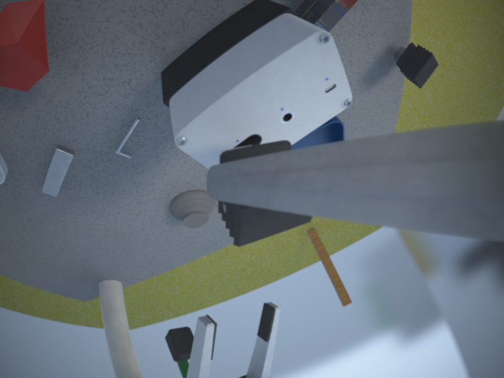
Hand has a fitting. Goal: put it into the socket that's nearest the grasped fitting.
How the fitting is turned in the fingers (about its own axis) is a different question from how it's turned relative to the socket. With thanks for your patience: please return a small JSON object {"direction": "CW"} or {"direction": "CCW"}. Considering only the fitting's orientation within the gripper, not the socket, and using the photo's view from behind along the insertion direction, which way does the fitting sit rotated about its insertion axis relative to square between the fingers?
{"direction": "CCW"}
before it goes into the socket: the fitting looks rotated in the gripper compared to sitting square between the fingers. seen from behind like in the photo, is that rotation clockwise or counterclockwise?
counterclockwise
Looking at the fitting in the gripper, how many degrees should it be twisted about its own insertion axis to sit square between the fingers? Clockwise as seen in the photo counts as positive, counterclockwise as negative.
18°
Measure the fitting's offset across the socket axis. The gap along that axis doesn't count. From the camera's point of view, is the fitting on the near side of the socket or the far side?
The near side.
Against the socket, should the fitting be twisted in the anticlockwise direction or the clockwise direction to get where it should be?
anticlockwise
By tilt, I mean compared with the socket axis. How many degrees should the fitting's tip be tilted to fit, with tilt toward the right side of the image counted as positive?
7°
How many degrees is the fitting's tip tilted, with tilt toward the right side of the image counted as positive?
-7°
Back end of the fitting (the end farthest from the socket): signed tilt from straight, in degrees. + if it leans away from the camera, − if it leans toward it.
-4°
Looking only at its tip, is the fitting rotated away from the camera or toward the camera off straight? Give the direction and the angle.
Away from the camera, 4°
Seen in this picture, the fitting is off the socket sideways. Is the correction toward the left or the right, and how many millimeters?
Toward the right, 4.7 mm
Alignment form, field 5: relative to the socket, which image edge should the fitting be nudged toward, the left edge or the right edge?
Right edge
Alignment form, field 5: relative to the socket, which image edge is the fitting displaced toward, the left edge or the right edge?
Left edge
